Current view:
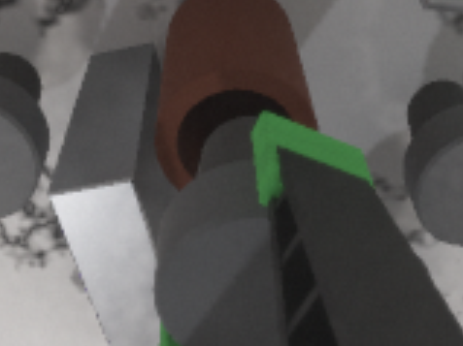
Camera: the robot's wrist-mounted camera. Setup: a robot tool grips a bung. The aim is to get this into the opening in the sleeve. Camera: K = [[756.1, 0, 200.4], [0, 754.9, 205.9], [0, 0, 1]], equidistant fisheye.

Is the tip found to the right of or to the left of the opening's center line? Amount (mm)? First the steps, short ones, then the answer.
Tip at (250, 159), opening at (237, 143)
Gap along the axis ≈ 3.9 mm
Pushed straight in, it lands at (249, 149)
Its miss has a component of 12.0 px to the right
Scale that way ≈ 4.8 px/mm
Offset = 12.0 / 4.8 = 2.5 mm
So: 2.5 mm right

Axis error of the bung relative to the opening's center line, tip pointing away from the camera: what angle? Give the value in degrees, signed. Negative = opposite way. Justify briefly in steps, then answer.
If it were straight, the bung would be seen about 32° from end-on
It's seen about 32° from end-on
Its tail end leans 32 - 32 = 0°
So: 0
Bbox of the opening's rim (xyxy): [176, 89, 298, 193]
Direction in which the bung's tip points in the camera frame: [0.01, -0.58, 0.81]
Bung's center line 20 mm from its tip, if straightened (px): (256, 216)
